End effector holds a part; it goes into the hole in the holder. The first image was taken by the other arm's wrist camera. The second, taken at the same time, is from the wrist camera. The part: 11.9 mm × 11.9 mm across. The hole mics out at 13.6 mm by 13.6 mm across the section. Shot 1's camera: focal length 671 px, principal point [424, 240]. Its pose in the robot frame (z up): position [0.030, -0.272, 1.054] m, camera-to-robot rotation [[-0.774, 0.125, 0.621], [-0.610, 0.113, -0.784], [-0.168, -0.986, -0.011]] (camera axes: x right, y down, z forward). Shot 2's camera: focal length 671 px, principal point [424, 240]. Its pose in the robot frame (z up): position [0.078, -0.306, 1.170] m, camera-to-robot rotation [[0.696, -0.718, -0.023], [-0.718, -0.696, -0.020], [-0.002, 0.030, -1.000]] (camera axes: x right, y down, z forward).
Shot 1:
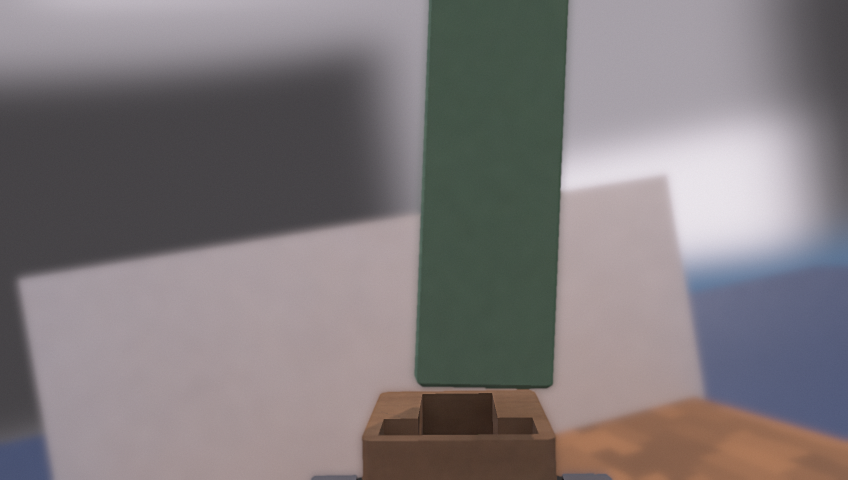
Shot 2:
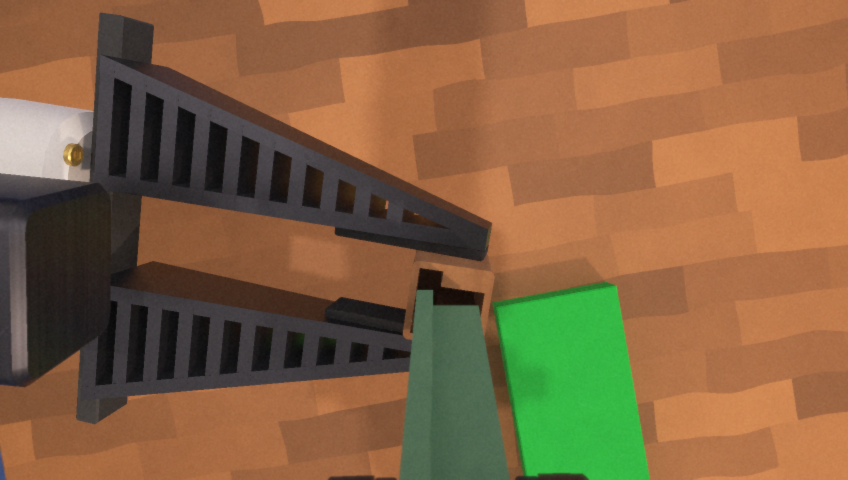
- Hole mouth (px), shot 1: [457, 412]
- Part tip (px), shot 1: [473, 375]
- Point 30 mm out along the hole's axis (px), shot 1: [450, 92]
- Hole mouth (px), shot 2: [448, 305]
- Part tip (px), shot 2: [447, 318]
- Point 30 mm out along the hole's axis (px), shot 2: [448, 357]
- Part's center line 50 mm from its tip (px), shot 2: [453, 460]
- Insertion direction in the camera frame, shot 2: [0.03, -0.17, 0.98]
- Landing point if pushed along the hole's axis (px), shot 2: [447, 313]
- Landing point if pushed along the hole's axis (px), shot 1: [474, 411]

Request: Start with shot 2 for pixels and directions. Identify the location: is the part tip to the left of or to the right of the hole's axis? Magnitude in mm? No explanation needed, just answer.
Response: Left, 0.1 mm

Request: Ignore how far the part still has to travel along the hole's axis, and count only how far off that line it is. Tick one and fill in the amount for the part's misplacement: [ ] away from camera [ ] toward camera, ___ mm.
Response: Away from camera, 1.6 mm

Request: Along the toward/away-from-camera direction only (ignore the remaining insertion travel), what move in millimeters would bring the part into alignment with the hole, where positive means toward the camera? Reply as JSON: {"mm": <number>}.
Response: {"mm": 1.6}

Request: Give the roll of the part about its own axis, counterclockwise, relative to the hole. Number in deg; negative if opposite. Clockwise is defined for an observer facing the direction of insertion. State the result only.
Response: +8

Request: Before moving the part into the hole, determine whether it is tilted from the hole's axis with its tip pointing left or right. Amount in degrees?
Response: Left, 1°

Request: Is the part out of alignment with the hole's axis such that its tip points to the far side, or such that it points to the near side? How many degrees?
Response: Near side, 4°

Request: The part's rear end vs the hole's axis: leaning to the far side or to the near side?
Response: Far side

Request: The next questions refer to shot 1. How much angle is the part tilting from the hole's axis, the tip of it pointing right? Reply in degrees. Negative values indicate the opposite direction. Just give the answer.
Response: -3

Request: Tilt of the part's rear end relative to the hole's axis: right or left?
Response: Right
